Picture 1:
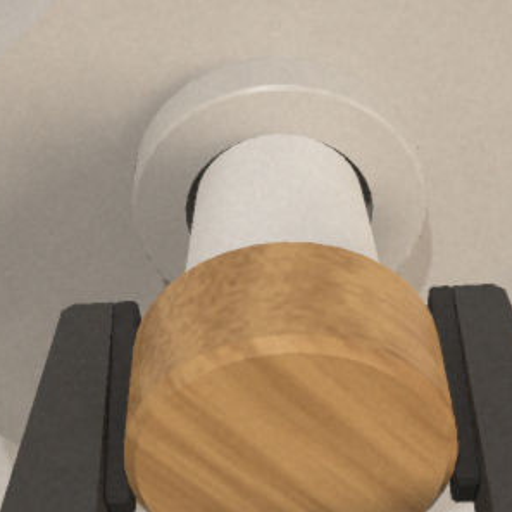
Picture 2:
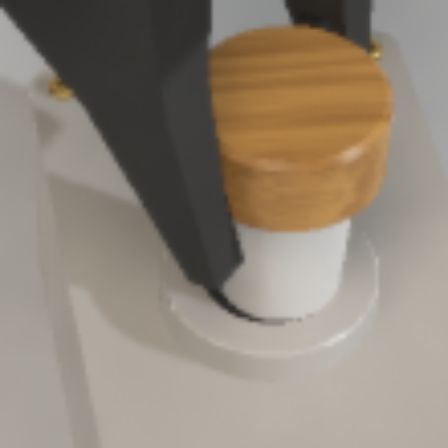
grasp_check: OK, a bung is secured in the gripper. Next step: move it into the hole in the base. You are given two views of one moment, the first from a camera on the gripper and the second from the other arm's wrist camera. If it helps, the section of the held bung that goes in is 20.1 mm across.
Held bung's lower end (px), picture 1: (279, 203)
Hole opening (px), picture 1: (279, 212)
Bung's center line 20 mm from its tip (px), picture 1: (285, 329)
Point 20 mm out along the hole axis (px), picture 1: (284, 340)
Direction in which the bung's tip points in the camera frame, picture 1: [-0.04, -0.56, 0.82]
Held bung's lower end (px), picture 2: (278, 273)
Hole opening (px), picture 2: (269, 270)
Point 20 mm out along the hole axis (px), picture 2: (275, 175)
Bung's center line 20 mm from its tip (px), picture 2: (284, 178)
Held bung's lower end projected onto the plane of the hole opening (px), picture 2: (278, 274)
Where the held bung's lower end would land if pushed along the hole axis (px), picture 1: (279, 202)
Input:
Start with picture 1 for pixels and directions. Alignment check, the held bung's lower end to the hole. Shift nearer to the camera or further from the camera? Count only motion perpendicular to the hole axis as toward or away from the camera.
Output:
Further
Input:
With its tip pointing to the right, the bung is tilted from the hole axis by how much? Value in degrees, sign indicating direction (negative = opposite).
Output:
0
